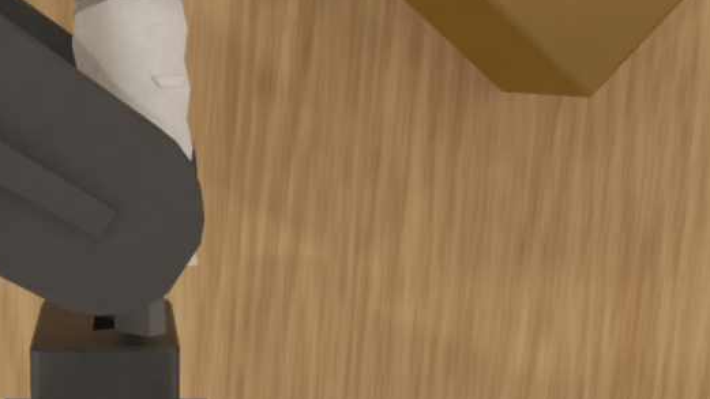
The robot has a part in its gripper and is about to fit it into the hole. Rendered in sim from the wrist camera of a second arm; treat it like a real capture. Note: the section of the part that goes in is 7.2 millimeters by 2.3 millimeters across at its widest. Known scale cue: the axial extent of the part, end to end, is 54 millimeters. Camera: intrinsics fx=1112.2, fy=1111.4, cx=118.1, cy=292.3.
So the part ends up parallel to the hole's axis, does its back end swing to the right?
Yes
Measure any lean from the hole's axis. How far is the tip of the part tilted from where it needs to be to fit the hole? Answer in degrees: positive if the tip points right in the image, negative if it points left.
+3°
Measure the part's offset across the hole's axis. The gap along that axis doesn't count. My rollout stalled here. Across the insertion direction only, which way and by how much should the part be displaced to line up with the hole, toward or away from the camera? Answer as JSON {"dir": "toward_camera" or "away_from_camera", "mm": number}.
{"dir": "away_from_camera", "mm": 7.3}
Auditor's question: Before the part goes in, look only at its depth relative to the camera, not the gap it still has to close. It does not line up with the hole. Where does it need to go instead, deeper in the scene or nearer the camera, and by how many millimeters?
Deeper in the scene, 7.3 mm
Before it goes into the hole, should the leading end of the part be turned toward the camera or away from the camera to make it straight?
away
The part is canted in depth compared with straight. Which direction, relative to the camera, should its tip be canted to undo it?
Away from the camera
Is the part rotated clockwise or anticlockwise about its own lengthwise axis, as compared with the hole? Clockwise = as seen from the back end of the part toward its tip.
Anticlockwise
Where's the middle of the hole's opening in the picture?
(105, 320)
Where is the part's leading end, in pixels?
(142, 333)
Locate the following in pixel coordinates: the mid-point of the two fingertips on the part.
(182, 236)
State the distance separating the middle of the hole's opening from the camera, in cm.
11.8 cm
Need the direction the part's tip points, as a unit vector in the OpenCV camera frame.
[0.05, 1.00, 0.07]
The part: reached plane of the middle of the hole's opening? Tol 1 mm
Yes
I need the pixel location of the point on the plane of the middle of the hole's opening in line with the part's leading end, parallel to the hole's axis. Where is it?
(142, 339)
